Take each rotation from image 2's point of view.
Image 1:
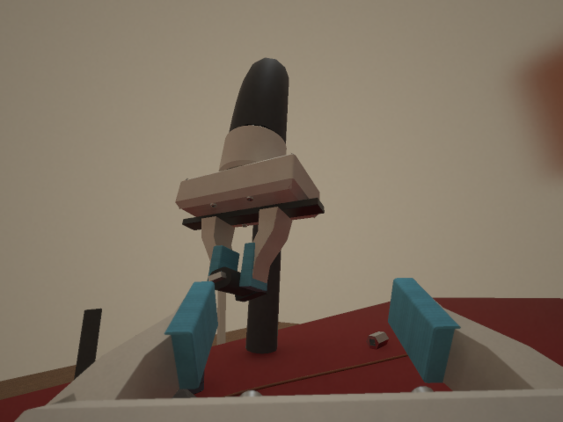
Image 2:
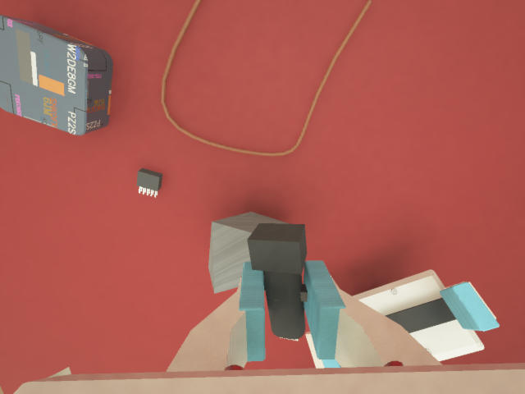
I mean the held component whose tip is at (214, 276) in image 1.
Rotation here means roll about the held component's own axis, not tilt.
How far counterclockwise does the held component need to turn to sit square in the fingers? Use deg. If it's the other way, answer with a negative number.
+19
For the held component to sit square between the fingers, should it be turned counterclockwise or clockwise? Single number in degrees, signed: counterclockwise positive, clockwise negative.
+19
